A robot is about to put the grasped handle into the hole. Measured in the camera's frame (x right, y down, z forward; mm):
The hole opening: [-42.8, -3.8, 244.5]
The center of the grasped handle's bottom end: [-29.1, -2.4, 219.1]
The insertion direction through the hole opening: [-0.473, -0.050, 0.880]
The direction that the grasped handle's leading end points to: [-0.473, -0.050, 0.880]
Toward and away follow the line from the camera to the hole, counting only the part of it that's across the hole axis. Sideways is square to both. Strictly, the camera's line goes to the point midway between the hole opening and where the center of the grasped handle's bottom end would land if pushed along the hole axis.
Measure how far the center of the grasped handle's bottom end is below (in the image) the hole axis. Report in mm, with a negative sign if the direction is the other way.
0.0

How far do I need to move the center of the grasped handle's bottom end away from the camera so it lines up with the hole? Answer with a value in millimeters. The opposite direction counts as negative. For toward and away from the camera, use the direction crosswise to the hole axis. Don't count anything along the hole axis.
0.0

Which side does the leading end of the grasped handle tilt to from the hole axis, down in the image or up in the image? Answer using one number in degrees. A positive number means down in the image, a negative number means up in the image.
0

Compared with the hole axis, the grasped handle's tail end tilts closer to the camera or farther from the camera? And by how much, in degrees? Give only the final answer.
0°
